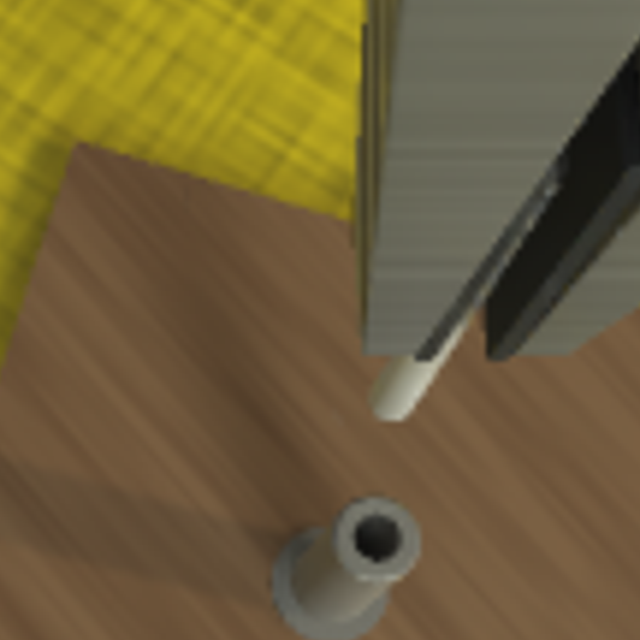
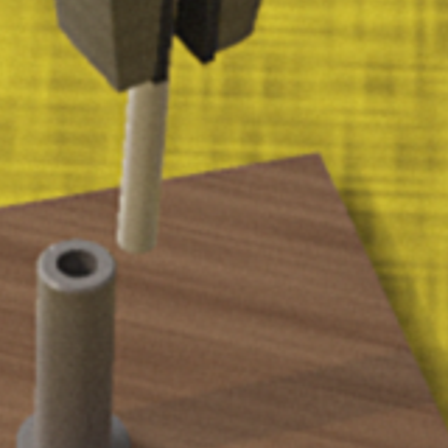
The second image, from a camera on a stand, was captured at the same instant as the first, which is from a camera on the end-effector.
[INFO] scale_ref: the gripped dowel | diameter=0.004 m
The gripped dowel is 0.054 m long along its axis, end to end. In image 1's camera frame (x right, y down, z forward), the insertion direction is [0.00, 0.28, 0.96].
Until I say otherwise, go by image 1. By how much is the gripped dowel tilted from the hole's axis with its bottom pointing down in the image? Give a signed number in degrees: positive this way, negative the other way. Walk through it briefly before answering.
Bottom at (391, 400)
10 mm back along its center line: (412, 365)
If it were straight, that would be at (413, 371)
The difference has a component of 5.9 px up in the image
At about 11.26 px/mm, that's 5.9 / 11.26 = 0.5 mm
Its back end leans asin(0.5 / 10) = 3° that way, so its bottom points down in the image
=> 3
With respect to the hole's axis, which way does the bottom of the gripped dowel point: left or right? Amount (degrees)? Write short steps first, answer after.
Bottom at (391, 400)
10 mm back along its center line: (412, 365)
If it were straight, that would be at (413, 371)
The difference has a component of 0.8 px left
At about 11.64 px/mm, that's 0.8 / 11.64 = 0.1 mm
Its back end leans asin(0.1 / 10) = 1° that way, so its bottom points right
=> right, 1 degree
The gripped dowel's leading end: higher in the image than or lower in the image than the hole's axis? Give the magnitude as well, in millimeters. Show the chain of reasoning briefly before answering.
Bottom at (391, 400), hole at (377, 537)
Gap along the axis ≈ 11.1 mm
Pushed straight in, it lands at (368, 429)
Its miss has a component of 108.5 px up in the image
Scale that way ≈ 10.39 px/mm
Offset = 108.5 / 10.39 = 10.4 mm
=> higher, 10.4 mm
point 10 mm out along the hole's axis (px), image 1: (398, 516)
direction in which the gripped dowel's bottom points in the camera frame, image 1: [0.01, 0.33, 0.94]
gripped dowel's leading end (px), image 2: (137, 240)
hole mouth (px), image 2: (77, 263)
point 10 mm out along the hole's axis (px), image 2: (78, 192)
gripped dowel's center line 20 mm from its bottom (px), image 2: (148, 97)
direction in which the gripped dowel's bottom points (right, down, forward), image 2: [-0.02, 0.69, 0.72]
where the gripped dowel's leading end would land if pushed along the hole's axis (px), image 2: (134, 319)
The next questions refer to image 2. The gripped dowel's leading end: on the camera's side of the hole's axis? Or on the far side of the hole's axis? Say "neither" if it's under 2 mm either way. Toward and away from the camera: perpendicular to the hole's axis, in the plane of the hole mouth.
camera's side
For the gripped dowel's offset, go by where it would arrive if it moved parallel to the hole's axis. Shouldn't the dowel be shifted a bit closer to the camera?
No
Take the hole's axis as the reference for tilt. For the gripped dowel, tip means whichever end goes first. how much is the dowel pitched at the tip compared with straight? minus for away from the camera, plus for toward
-2°
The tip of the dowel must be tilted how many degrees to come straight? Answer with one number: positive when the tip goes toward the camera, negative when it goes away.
+2°
